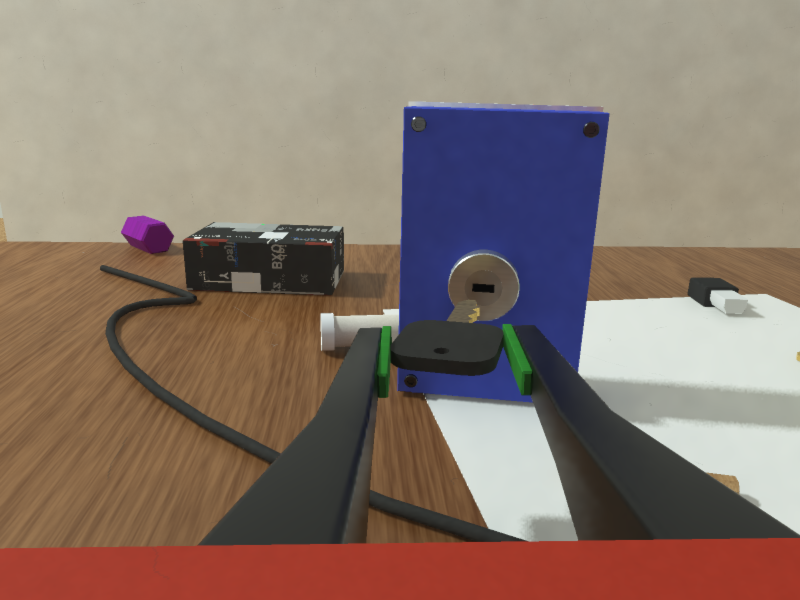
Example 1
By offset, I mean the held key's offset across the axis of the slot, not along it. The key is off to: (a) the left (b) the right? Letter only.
a
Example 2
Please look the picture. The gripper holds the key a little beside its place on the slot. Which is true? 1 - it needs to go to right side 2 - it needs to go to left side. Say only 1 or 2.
1
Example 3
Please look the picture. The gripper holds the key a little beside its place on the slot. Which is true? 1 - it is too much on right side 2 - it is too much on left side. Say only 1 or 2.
2
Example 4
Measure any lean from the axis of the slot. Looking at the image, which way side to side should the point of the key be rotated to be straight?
Left
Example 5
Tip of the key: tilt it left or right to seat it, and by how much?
Left by 8°
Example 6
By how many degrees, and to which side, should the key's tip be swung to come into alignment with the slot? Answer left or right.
8 degrees, left
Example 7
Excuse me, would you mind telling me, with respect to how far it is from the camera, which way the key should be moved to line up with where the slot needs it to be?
Farther from the camera
